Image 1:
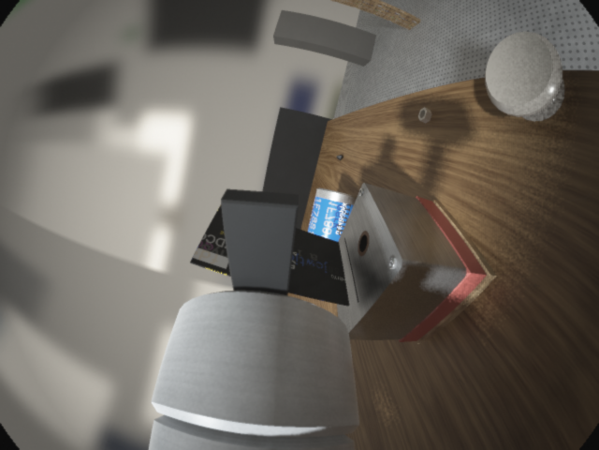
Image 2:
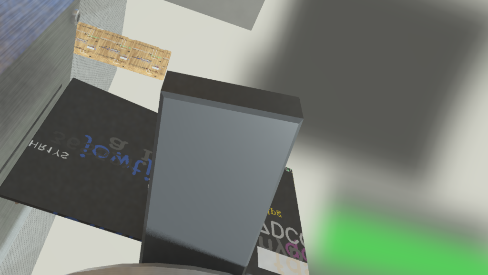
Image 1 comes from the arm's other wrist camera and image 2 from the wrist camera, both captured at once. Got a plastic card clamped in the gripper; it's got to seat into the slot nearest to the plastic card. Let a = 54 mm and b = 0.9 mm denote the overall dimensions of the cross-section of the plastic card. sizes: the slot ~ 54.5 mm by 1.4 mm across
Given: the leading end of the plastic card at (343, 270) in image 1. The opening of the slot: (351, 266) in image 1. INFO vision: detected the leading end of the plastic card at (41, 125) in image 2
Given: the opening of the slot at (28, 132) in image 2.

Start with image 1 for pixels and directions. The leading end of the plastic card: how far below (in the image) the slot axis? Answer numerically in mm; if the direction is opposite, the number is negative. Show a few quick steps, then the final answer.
Tip at (343, 270), slot at (351, 266)
Gap along the axis ≈ 3.4 mm
Pushed straight in, it lands at (348, 270)
Its miss has a component of 5.0 px toward the bottom of the picture
Scale that way ≈ 1.59 px/mm
Offset = 5.0 / 1.59 = 3.1 mm
=> 3.1

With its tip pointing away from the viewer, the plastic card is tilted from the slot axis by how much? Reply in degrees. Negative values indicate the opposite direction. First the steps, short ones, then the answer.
If it were straight, the plastic card would be seen about 69° from end-on
It's seen about 64° from end-on
Its back end leans 69 - 64 = 5° toward the viewer, so its tip points away from the viewer
=> 5

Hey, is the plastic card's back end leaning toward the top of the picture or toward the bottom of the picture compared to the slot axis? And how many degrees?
Up, 6°

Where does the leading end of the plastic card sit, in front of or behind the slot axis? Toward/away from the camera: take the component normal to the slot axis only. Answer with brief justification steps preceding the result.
Image 1: tip at (343, 270), slot at (351, 266)
Image 2: tip at (41, 125), slot at (28, 132)
Let g be the gap along the axis, d the offset away from image 1's camera, and s the offset downward in image 1
s ≈ 3.2 mm
In image 1 it looks 4.2 mm out along the axis: 0.93 g + 0.38 d = 4.2
In image 2 it looks -2.9 mm across the axis (down is positive): -1.0 d - 0.06 s = -2.9
Solving: g = 3.4 mm, d = 2.7 mm
=> Behind

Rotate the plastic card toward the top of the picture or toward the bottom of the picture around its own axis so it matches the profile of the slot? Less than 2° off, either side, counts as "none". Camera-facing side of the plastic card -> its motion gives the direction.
none

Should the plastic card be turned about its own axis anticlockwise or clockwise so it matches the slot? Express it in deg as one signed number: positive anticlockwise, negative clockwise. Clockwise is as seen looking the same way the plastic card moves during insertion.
0
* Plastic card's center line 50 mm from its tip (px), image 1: (266, 247)
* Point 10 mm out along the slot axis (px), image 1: (336, 263)
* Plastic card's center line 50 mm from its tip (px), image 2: (204, 186)
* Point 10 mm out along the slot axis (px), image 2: (64, 142)
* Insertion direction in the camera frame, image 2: [-0.94, -0.27, -0.21]
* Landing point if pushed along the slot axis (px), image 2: (28, 121)

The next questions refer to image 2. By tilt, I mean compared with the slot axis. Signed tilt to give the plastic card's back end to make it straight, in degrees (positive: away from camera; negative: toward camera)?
-6°
